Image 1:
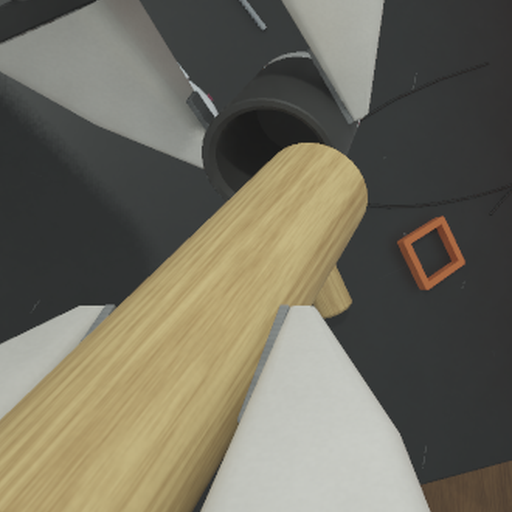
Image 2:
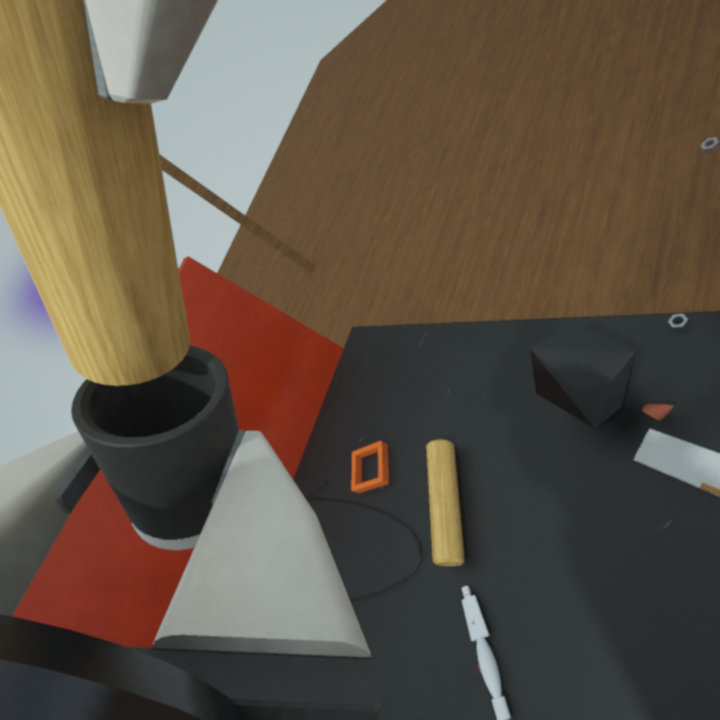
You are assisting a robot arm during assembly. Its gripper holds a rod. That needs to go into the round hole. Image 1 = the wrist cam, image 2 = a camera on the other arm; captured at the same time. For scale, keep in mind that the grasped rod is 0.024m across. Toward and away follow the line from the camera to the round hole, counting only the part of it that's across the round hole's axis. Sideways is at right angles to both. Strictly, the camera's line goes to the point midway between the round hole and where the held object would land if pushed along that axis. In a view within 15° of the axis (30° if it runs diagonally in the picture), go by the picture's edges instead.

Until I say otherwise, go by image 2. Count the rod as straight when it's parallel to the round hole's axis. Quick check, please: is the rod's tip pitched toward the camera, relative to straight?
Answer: No
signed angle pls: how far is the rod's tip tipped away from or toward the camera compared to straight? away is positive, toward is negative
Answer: +7°
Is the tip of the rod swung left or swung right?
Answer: It's swung left.
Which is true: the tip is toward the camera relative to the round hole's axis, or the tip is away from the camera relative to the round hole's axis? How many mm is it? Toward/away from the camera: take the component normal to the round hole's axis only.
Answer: away, 12 mm
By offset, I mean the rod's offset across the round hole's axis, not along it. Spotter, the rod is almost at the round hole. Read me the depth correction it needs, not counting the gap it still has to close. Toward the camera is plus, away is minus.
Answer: +12 mm
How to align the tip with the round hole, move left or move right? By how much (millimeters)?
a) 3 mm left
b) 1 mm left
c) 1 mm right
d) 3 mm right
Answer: c
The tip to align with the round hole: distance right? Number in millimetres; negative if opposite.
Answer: 1
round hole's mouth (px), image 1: [270, 162]
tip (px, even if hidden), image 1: [318, 188]
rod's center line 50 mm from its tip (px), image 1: [218, 316]
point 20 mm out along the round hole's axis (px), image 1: [244, 202]
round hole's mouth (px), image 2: [153, 387]
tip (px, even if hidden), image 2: [133, 350]
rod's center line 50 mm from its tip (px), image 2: [60, 101]
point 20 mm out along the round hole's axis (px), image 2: [123, 308]
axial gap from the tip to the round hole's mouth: 2 mm
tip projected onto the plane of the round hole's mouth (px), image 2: [136, 356]
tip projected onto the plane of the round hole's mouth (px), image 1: [319, 185]
